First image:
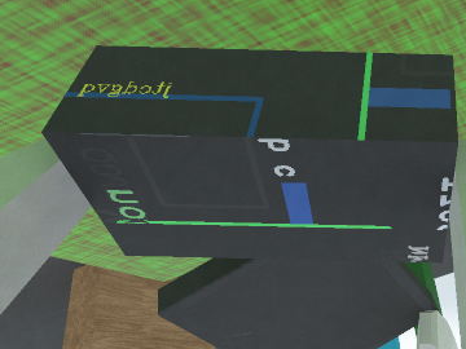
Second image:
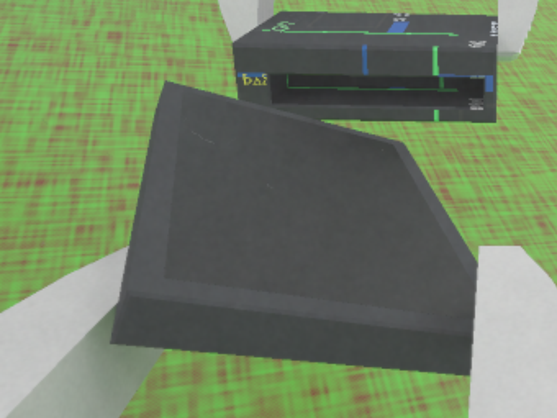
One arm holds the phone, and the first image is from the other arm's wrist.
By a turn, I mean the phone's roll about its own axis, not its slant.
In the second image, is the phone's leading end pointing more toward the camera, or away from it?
Away
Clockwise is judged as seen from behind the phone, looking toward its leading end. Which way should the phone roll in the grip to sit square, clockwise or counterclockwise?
Counterclockwise
